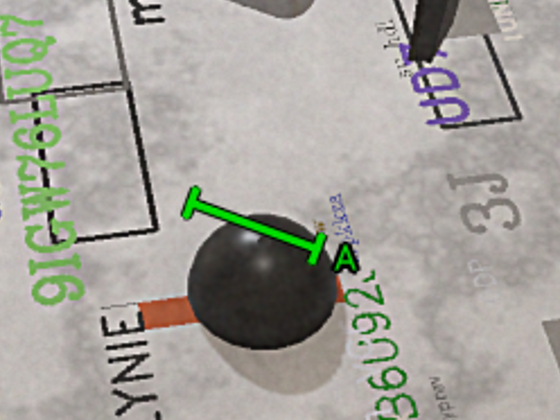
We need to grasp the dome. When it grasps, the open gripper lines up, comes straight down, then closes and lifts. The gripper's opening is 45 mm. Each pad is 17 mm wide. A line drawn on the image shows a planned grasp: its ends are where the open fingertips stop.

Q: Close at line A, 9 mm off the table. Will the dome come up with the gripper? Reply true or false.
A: false
